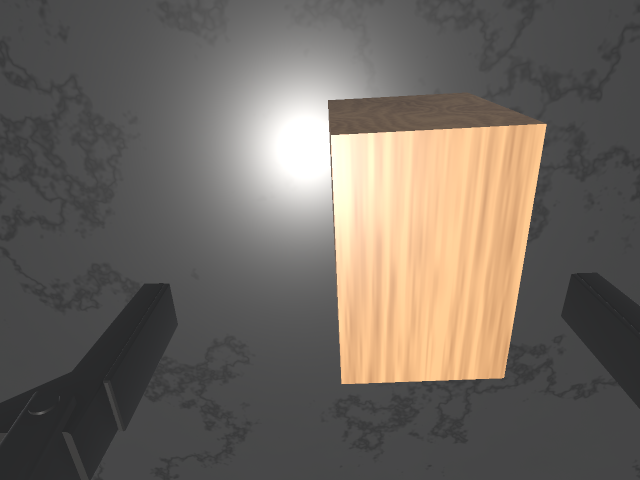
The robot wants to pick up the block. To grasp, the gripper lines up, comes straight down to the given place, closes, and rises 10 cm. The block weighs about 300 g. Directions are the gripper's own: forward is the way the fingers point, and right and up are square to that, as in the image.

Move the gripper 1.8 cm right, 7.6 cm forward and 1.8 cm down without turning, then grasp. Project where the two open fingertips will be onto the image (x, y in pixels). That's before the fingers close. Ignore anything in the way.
(275, 240) and (510, 233)

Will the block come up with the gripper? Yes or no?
Yes
